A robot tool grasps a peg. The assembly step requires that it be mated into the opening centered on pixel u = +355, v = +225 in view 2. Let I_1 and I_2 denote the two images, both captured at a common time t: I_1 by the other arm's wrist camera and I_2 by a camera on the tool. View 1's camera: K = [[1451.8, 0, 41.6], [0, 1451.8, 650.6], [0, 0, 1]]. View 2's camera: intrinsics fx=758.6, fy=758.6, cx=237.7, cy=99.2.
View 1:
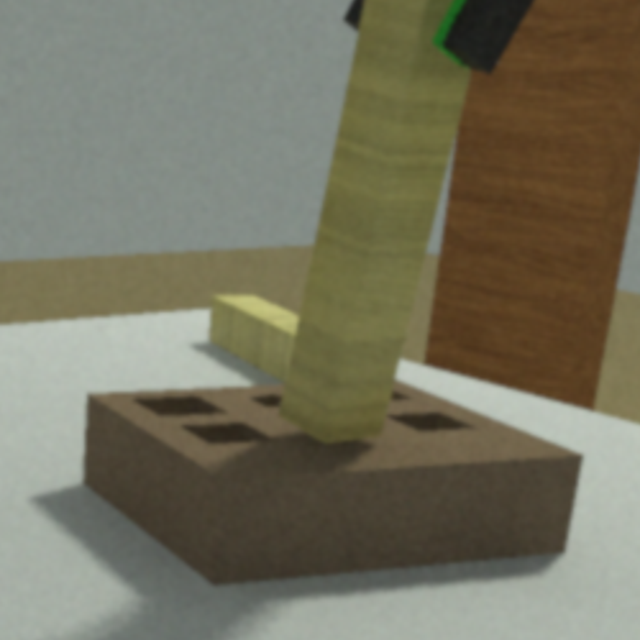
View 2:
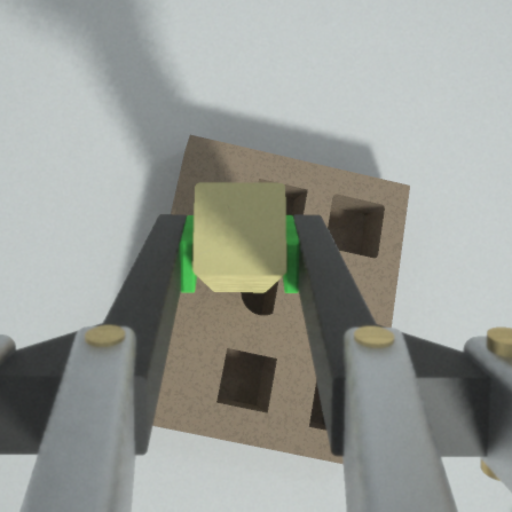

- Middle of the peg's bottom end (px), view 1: [329, 425]
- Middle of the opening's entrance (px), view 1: [179, 406]
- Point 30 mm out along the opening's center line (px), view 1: [190, 265]
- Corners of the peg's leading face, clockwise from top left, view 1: [276, 414], [333, 408], [382, 436], [324, 443]
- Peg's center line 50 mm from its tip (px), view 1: [386, 173]
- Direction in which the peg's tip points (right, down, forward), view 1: [-0.12, 0.86, 0.49]
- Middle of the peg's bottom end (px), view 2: [239, 264]
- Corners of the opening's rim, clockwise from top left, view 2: [333, 193], [385, 205], [377, 259], [324, 247]
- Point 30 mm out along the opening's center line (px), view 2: [388, 211]
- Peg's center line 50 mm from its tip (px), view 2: [239, 249]
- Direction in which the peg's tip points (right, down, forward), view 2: [0.00, 0.27, 0.96]
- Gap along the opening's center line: 2.9 mm
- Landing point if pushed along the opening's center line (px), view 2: [238, 265]
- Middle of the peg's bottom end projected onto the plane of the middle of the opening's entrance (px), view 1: [327, 439]
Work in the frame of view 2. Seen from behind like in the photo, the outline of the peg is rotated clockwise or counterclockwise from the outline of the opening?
counterclockwise
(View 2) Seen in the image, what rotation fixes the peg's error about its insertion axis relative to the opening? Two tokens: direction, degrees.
clockwise 11
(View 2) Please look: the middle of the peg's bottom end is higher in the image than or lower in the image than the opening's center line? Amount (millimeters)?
Lower, 11.7 mm
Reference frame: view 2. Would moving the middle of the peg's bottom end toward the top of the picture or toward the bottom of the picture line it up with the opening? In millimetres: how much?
Up, 11.7 mm
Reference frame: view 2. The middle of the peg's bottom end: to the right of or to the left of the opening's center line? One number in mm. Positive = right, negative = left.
-35.1
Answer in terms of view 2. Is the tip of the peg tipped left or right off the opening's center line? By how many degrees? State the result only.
Right, 8°
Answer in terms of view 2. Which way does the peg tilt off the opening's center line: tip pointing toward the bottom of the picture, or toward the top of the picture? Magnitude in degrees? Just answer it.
0°
